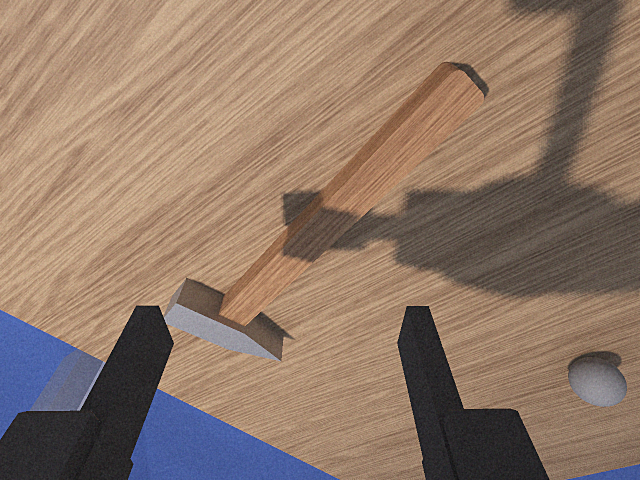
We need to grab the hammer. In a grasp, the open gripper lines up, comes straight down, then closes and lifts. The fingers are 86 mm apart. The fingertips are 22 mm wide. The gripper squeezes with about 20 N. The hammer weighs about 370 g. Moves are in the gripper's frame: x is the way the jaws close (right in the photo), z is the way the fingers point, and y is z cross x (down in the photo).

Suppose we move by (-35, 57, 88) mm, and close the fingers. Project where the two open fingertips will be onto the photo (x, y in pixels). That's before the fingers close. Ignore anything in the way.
(180, 272) and (309, 273)

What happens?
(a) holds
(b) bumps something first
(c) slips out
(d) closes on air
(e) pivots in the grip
a

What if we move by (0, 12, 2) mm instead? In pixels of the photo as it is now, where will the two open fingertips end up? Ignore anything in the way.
(176, 340) and (395, 339)

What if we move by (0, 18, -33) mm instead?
(145, 444) and (413, 442)

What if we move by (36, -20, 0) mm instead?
(262, 285) and (518, 286)

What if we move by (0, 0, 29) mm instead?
(189, 271) and (388, 271)

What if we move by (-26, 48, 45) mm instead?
(168, 314) and (324, 314)

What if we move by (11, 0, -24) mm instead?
(175, 388) and (450, 387)

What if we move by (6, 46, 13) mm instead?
(212, 364) and (392, 364)
